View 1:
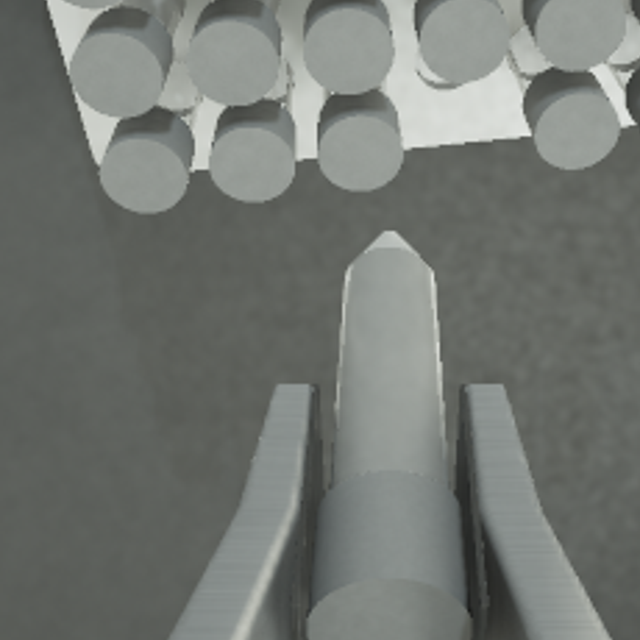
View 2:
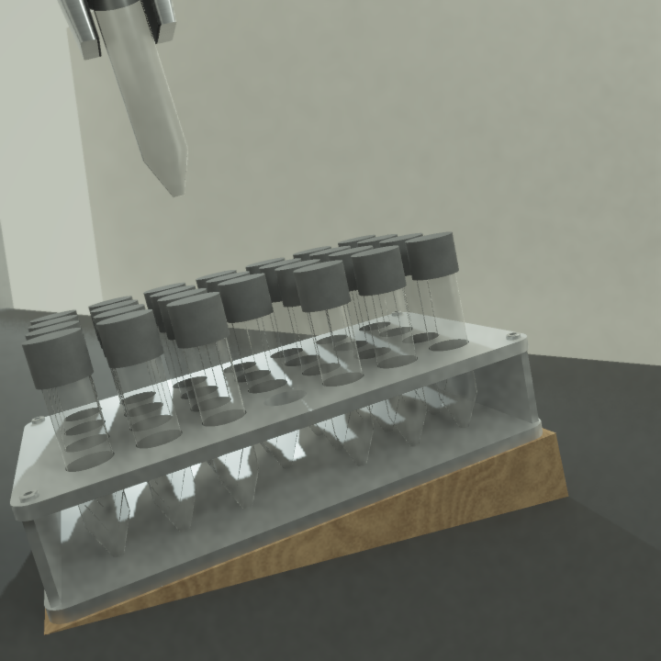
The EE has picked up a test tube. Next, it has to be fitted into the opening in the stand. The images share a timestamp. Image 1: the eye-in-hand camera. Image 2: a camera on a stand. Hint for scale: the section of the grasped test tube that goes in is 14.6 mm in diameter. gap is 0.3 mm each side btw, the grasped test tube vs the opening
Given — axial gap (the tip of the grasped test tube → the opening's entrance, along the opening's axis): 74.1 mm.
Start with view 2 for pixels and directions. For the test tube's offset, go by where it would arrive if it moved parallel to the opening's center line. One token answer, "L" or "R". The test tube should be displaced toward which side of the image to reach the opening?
R
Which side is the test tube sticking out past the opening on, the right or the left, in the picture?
left
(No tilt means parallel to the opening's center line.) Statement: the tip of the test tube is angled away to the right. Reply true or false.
true
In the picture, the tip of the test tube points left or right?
right
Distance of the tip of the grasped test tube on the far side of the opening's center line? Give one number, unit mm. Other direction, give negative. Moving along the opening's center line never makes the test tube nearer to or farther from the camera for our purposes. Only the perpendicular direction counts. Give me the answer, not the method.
-2.9
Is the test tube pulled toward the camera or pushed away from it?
pulled
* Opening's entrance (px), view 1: (446, 61)
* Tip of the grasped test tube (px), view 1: (389, 239)
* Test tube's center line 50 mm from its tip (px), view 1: (389, 456)
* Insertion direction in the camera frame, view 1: [-0.06, -0.55, 0.83]
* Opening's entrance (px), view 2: (285, 397)
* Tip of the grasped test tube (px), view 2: (179, 196)
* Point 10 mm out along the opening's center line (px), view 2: (278, 370)
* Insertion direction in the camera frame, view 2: [0.21, 0.96, 0.20]
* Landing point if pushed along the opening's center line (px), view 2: (235, 413)
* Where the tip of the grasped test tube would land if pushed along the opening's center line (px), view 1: (371, 65)
